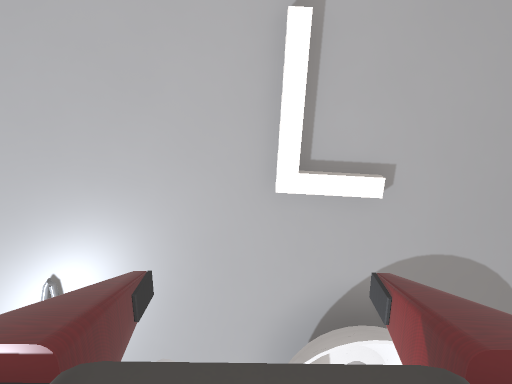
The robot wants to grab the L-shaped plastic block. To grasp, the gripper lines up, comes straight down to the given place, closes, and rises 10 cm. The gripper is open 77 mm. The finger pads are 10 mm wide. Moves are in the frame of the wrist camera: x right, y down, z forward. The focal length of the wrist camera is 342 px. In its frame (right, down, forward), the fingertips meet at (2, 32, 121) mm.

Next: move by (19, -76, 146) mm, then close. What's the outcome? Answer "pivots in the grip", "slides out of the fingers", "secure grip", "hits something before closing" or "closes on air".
secure grip
